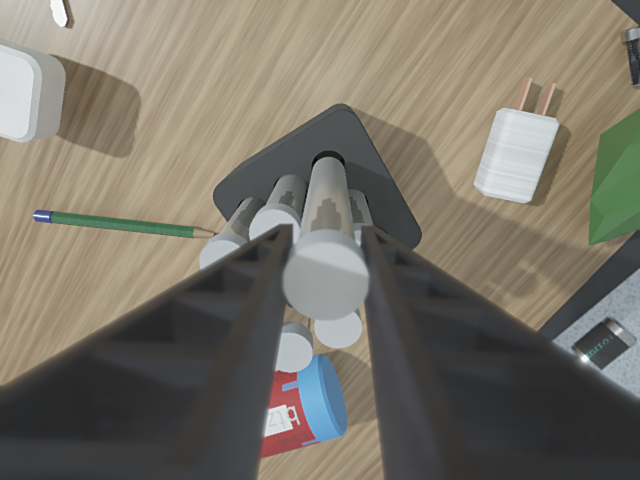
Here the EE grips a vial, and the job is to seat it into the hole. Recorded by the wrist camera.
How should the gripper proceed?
It's lined up and straight, so guide it straight in.
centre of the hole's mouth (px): [328, 168]
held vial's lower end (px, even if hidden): [328, 173]
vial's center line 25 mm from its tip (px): [328, 185]
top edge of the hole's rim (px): [328, 150]
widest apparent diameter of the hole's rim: 35 px
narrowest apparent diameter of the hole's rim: 35 px
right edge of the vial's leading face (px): [343, 173]
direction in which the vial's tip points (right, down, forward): [0.02, -0.34, 0.94]

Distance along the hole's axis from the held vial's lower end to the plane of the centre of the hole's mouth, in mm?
Unclear from nearly end-on: about 2 to 24 mm. A look from the side would help.
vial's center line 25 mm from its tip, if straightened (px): [328, 185]
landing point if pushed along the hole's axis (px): [328, 168]
